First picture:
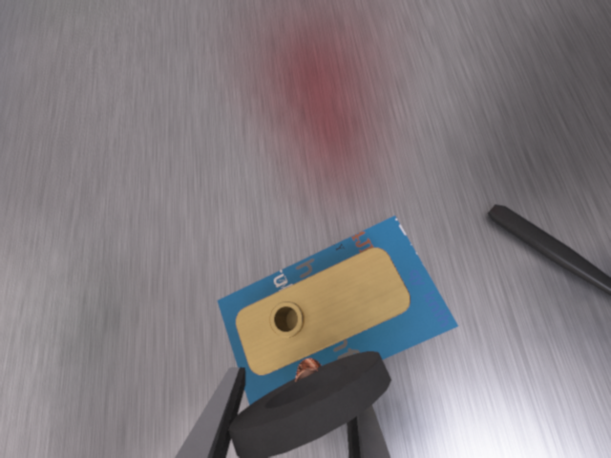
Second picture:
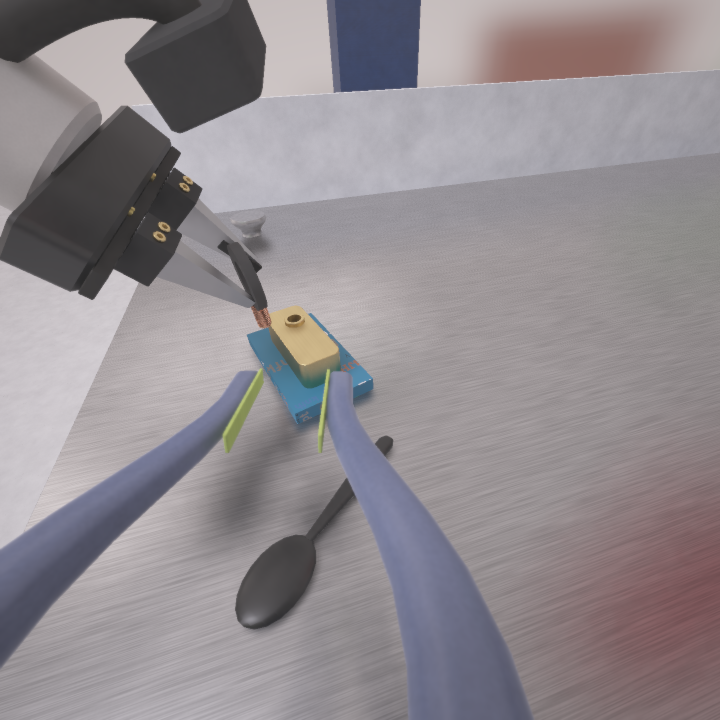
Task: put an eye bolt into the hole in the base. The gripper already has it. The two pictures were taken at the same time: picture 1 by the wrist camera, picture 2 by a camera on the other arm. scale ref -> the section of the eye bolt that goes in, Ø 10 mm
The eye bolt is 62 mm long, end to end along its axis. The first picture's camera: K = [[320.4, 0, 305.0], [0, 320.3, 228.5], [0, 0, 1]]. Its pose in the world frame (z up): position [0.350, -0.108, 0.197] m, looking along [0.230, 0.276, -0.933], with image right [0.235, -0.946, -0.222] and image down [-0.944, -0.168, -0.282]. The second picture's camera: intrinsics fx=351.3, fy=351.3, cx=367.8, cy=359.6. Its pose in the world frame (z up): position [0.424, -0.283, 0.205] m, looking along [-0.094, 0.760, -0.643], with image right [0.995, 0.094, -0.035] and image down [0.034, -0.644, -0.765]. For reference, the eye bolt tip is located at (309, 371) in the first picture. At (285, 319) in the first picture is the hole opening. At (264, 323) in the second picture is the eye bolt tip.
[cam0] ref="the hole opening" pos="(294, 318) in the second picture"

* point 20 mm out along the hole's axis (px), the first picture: (270, 317)
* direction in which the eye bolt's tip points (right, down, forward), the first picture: [0.01, 0.27, 0.96]
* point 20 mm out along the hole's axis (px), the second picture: (289, 294)
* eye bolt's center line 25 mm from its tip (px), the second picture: (255, 297)
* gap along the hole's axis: 5.6 mm
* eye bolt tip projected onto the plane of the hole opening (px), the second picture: (266, 330)
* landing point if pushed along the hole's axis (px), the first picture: (312, 369)

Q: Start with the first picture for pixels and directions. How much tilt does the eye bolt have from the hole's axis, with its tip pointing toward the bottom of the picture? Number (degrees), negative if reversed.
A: -1.2

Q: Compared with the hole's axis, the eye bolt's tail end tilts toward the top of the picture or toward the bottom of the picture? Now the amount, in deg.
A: 1.2° down

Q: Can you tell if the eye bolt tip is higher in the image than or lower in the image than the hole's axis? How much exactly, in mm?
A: 19.5 mm lower

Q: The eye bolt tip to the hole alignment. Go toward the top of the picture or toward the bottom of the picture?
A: up

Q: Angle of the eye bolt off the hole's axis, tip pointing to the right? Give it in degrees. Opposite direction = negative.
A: -12.5

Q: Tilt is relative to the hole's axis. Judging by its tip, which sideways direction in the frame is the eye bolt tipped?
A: Left

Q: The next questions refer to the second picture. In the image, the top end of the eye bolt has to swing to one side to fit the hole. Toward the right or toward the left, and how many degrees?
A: Toward the right, 3.2°

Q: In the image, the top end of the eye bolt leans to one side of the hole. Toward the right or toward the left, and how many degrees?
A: Toward the left, 3.2°

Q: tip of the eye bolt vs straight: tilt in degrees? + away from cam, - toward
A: +12.1°
